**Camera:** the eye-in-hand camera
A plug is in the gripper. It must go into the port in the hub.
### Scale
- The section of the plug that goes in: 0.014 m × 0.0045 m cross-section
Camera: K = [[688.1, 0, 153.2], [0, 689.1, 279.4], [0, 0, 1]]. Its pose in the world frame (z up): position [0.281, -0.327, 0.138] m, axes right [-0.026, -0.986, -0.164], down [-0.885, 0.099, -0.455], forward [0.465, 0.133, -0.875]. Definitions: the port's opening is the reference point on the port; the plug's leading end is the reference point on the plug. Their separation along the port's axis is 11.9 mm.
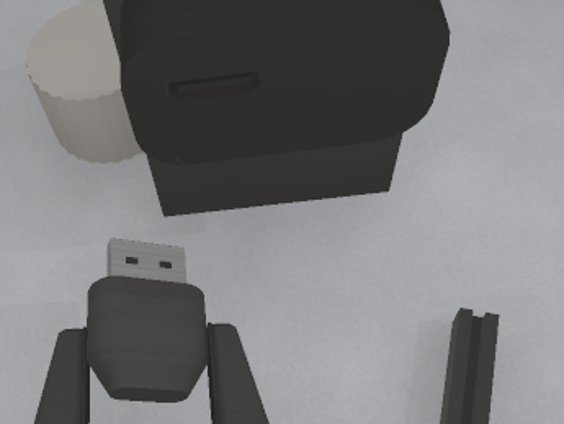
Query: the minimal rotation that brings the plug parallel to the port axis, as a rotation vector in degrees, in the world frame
[0, 0, -1]
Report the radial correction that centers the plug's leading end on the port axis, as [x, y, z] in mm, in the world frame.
[0.0, -15.8, 26.0]
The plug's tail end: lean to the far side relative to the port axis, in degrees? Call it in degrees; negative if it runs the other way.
0
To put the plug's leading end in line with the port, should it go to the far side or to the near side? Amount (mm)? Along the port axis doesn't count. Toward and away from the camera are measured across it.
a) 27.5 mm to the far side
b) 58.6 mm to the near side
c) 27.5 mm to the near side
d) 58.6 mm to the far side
c
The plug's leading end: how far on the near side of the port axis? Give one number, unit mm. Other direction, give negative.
-27.5
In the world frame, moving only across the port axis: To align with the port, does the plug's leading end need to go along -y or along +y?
-y
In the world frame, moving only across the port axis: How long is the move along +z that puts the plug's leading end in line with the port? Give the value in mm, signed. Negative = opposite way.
26.0
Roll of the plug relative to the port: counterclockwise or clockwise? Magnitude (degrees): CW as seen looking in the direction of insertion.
27 deg clockwise
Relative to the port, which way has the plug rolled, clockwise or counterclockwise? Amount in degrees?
27 deg clockwise
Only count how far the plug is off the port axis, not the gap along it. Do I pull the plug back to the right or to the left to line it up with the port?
right
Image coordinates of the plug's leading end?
(144, 248)
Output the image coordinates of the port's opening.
(213, 88)
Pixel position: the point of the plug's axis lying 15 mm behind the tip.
(147, 322)
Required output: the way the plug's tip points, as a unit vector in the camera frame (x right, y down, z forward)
[-0.04, -0.88, 0.47]
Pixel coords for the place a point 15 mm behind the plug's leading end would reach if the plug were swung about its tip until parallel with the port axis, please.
(146, 323)
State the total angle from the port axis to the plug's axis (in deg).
1
